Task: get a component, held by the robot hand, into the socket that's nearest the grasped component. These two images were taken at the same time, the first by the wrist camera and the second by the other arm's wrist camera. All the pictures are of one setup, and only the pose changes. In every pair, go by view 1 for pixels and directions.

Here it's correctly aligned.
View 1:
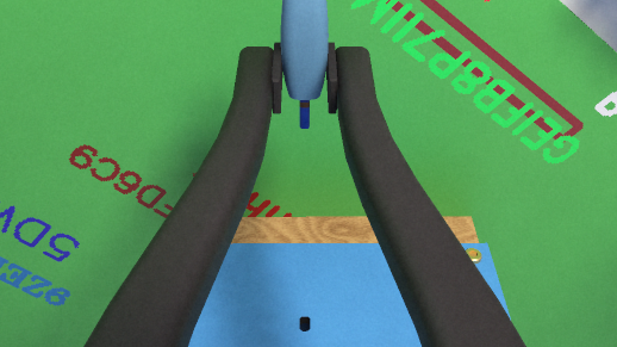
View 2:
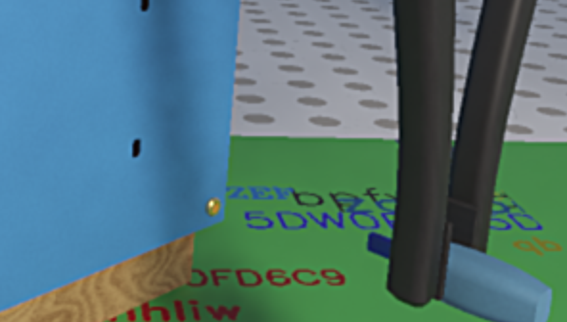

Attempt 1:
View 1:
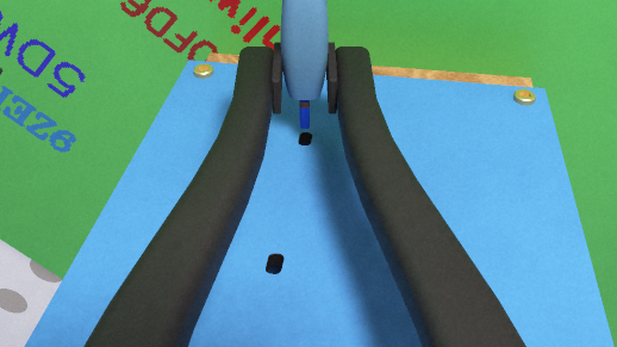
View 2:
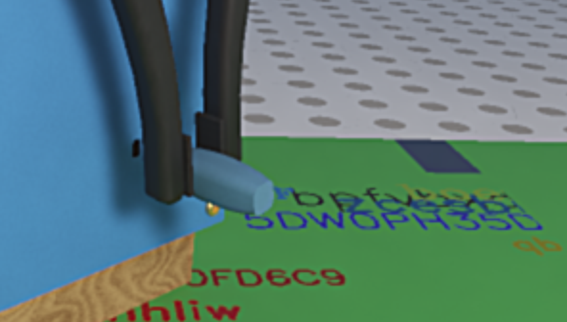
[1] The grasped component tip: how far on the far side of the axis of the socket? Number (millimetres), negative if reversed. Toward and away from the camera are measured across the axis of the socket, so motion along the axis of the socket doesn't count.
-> 0
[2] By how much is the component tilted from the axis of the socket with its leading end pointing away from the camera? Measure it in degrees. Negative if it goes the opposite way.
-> 0.0
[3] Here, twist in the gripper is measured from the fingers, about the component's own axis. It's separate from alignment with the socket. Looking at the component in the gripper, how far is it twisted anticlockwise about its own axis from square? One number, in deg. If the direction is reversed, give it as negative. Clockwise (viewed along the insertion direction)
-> 0.0
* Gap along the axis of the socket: 4 mm

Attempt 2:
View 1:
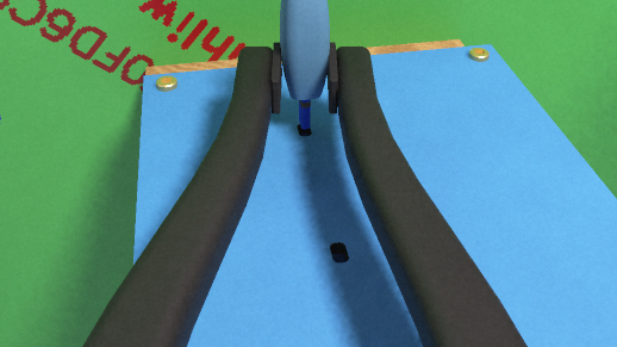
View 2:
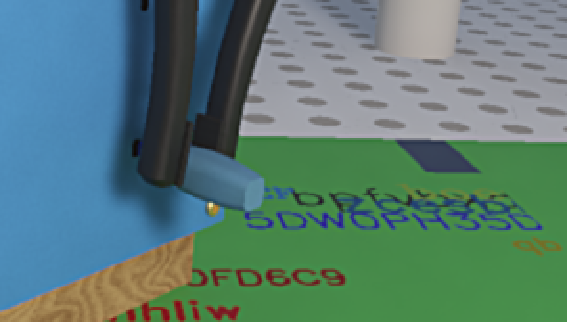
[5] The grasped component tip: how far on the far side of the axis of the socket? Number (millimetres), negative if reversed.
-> 0
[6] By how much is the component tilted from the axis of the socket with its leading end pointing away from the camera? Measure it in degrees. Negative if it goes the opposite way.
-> -0.1
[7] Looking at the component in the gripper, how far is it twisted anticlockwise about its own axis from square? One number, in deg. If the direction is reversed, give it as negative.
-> 9.7
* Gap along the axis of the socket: 2 mm

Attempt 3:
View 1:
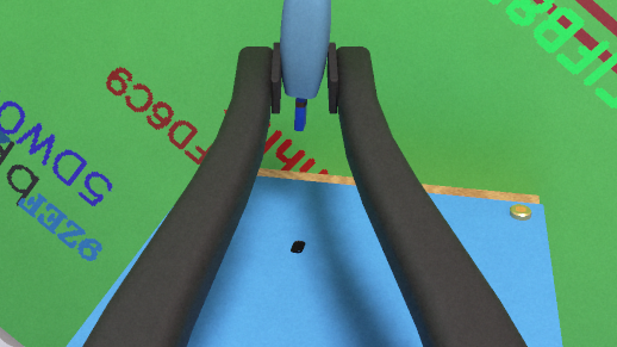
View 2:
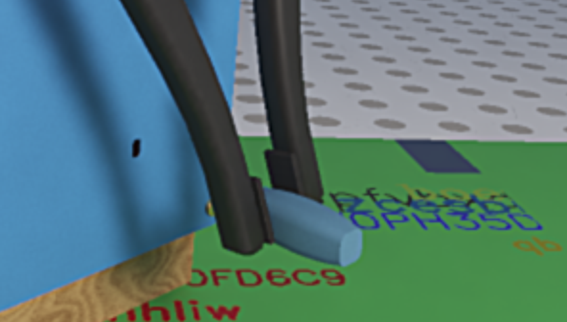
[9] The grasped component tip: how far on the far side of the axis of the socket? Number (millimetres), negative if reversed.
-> 1
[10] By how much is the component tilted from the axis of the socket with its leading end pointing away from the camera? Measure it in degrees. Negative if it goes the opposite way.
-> 3.1
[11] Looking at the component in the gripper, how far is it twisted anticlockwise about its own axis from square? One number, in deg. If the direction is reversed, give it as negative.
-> -10.6
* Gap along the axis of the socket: 29 mm

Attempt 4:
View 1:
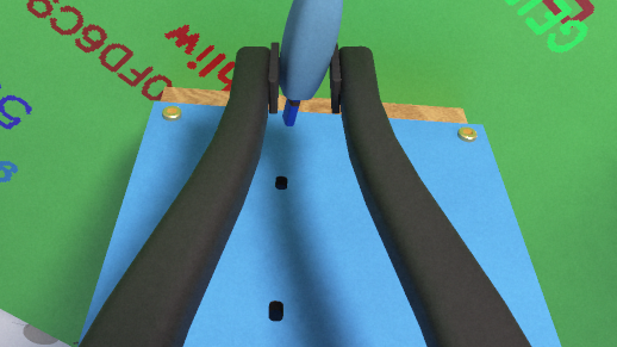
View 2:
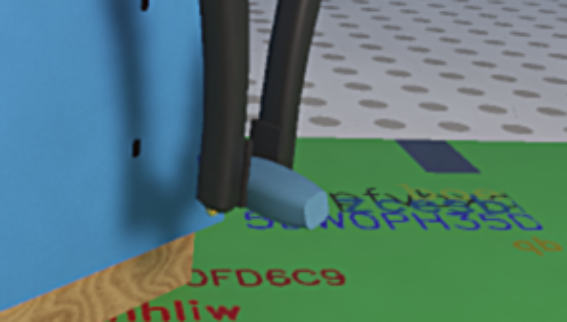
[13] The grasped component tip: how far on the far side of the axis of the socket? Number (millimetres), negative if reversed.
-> -3
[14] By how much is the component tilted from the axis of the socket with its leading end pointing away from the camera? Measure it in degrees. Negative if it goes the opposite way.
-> 1.7
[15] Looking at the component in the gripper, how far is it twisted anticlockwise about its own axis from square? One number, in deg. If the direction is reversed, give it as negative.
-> 15.5
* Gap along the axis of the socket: 20 mm
